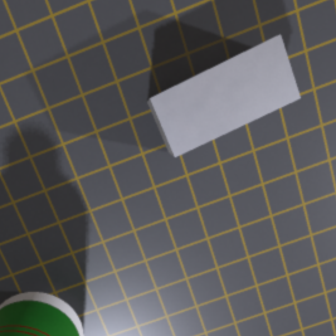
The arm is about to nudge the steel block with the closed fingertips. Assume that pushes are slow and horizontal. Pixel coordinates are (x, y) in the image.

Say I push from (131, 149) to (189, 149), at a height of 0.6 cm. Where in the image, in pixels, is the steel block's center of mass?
(217, 100)

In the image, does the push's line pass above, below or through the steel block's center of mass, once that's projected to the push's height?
Below it

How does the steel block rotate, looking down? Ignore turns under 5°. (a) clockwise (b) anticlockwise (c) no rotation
b
